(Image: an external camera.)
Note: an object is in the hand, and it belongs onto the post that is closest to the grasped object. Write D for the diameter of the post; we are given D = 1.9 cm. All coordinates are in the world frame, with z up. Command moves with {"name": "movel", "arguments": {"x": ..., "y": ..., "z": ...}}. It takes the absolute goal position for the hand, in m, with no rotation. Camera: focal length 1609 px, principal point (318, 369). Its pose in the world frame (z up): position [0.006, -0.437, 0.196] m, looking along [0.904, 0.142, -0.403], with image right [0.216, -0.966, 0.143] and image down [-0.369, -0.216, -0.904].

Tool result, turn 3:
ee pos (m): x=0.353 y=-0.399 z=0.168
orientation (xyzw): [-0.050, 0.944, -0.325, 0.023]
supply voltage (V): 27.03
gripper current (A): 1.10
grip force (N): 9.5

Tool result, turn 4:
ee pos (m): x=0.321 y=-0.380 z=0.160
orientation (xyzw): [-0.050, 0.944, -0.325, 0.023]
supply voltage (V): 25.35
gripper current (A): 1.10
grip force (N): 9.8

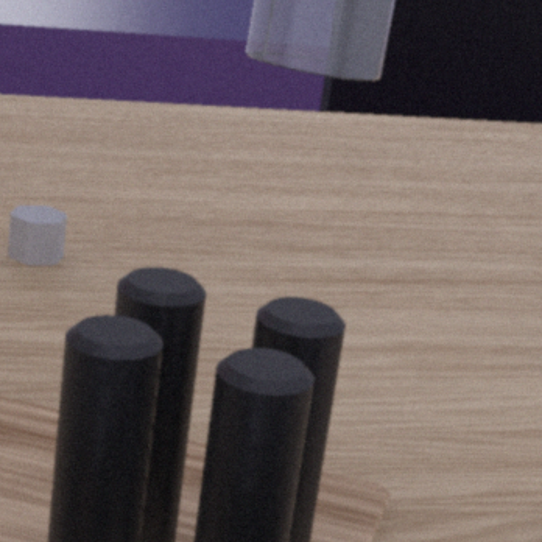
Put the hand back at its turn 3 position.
{"name": "movel", "arguments": {"x": 0.353, "y": -0.399, "z": 0.168}}

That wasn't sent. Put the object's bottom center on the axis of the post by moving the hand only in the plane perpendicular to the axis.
{"name": "movel", "arguments": {"x": 0.319, "y": -0.386, "z": 0.160}}

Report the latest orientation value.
[-0.050, 0.944, -0.325, 0.023]

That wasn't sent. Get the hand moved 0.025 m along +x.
{"name": "movel", "arguments": {"x": 0.346, "y": -0.380, "z": 0.160}}
